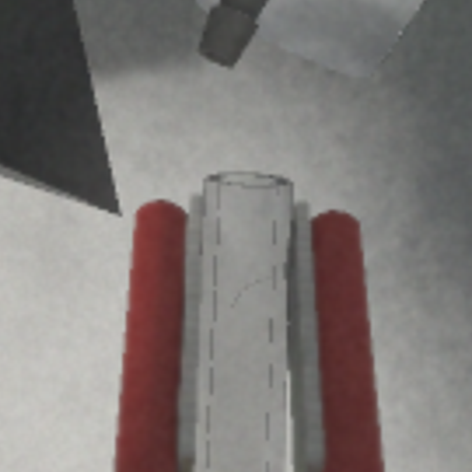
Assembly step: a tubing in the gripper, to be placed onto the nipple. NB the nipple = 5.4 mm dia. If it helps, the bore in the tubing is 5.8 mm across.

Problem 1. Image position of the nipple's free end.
(216, 58)

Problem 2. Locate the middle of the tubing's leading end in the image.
(248, 180)

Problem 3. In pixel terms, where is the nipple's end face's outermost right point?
(234, 66)

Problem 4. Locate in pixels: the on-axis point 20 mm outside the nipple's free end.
(134, 233)

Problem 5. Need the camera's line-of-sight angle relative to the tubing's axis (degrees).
81°

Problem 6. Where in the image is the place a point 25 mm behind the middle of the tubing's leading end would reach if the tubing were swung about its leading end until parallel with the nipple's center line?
(143, 415)

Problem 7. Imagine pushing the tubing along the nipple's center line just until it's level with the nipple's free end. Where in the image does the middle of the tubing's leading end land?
(289, 87)

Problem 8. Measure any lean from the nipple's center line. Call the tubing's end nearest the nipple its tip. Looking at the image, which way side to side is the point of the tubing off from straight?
Left

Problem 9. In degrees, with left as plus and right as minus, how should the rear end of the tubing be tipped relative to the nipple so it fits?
+21°
